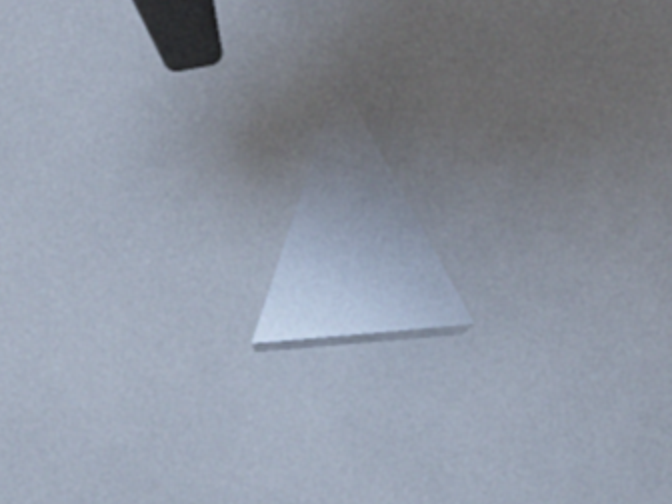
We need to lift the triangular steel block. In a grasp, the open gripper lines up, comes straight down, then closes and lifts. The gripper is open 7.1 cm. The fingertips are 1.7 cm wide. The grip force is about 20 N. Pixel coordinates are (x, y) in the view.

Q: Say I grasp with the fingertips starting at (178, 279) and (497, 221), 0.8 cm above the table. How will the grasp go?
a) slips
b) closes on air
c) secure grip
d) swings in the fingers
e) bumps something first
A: c
